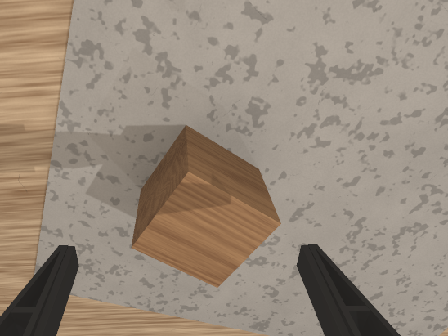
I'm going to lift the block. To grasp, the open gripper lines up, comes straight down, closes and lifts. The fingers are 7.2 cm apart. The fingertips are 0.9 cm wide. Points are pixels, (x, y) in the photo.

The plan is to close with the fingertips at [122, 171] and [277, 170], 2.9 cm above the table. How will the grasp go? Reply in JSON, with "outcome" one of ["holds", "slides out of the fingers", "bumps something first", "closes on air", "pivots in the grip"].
{"outcome": "slides out of the fingers"}
